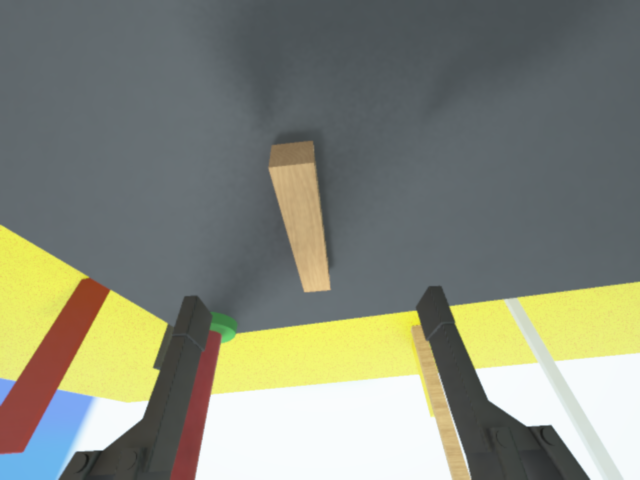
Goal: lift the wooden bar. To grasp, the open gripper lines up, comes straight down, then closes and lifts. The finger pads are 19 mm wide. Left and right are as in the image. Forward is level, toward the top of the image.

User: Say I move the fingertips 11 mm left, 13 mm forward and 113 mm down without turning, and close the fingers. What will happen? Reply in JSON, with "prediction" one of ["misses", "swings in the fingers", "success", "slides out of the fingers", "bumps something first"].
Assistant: {"prediction": "success"}

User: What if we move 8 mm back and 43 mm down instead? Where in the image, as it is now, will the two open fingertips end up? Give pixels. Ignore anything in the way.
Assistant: [227, 246] and [397, 240]

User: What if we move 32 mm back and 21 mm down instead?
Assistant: [231, 297] and [396, 290]

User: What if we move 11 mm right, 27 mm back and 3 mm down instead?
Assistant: [242, 322] and [423, 314]
